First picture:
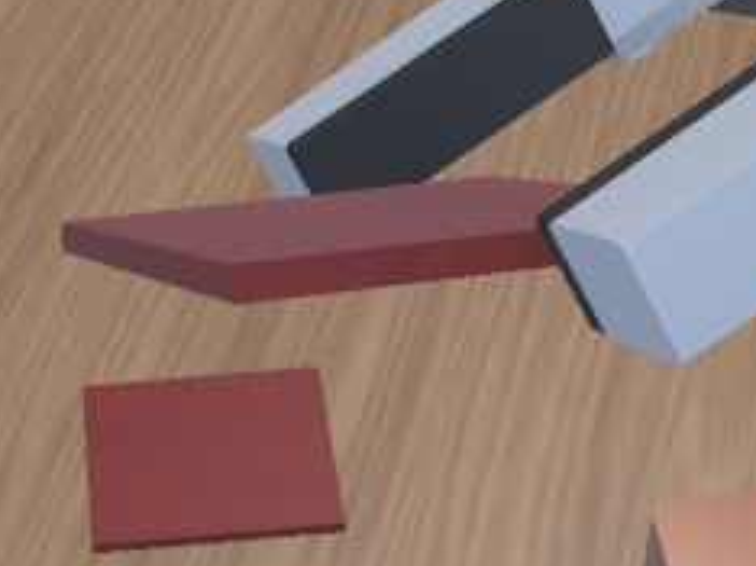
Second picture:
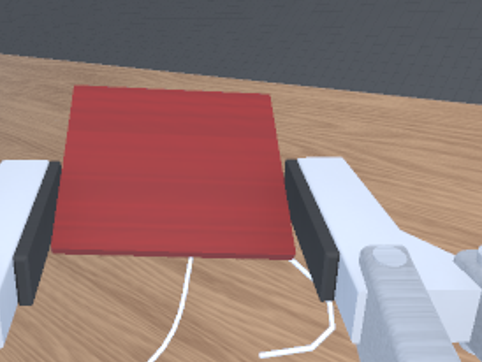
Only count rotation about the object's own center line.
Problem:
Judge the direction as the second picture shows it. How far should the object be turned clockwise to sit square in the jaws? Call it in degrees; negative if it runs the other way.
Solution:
-4
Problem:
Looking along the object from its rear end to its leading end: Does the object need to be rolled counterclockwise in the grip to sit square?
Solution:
yes
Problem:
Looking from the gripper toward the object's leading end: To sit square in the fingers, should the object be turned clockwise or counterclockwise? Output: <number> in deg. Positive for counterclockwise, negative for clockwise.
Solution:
4
